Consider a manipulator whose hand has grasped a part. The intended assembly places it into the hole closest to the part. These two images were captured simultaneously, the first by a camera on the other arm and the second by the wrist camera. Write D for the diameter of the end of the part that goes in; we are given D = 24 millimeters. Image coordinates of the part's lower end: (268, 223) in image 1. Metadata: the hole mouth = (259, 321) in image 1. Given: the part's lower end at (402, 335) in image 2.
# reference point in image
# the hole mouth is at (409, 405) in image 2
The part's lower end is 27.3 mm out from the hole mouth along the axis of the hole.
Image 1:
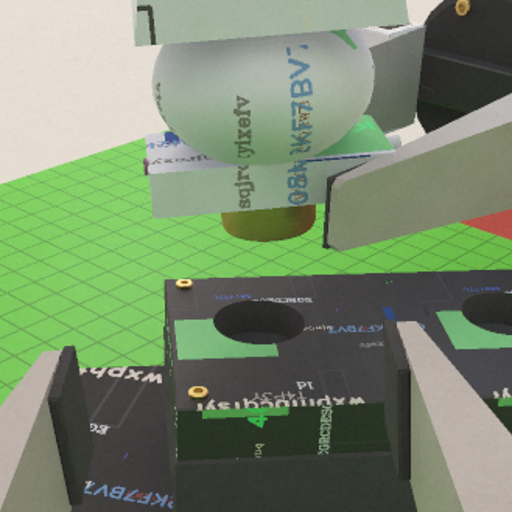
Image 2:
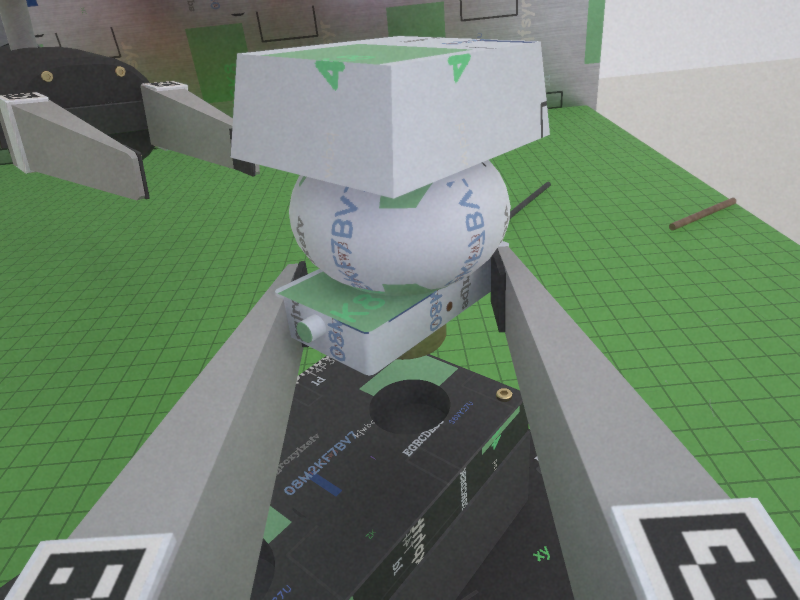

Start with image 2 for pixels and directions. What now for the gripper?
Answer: Tilt the part's upper end 4° to the left, pivoting on its tip. Move the part 2.7 mm further from the camera. Then push it straight in.

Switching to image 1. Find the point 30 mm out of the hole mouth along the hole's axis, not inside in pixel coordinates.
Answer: (262, 217)

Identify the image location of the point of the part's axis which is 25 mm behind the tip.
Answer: (264, 126)

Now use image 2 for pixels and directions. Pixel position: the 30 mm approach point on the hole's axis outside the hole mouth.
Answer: (400, 322)

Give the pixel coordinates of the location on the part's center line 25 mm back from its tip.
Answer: (400, 251)

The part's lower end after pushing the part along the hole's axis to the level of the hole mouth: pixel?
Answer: (410, 411)

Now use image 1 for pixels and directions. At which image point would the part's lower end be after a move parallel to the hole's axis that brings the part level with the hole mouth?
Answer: (265, 317)
